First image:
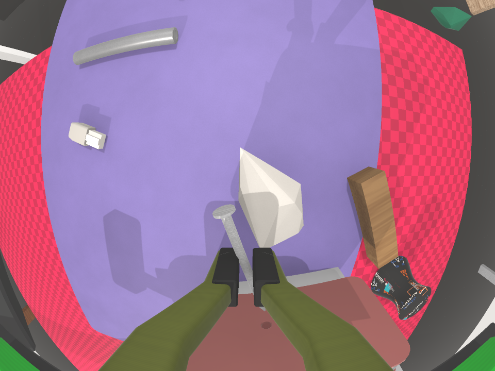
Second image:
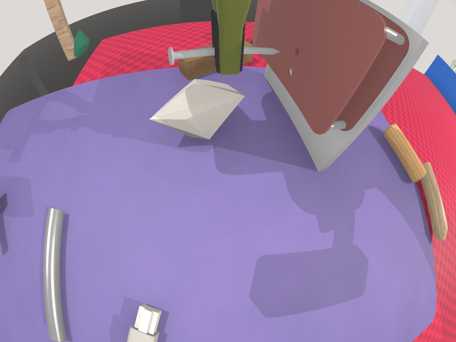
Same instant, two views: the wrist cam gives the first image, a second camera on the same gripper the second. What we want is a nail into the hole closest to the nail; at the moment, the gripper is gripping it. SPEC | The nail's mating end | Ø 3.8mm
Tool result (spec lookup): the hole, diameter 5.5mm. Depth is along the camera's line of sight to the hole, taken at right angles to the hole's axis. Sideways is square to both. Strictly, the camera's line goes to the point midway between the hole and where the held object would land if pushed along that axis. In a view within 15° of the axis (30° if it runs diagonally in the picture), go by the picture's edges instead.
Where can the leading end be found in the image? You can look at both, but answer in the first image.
[264, 310]
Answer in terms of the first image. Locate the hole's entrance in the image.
[266, 324]
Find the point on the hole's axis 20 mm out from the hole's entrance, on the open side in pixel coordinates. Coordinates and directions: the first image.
[263, 300]
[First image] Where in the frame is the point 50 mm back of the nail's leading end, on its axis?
[233, 236]
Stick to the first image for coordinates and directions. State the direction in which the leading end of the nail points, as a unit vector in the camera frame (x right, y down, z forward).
[0.29, 0.90, 0.33]
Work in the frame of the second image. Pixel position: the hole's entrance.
[296, 51]
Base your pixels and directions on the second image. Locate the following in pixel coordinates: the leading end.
[279, 51]
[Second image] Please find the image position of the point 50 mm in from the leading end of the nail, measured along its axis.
[194, 53]
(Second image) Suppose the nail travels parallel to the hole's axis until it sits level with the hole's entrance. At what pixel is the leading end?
[295, 52]
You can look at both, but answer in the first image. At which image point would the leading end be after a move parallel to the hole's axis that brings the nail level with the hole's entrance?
[266, 323]
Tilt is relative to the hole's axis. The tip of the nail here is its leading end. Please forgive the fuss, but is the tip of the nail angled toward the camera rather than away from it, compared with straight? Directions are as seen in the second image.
No
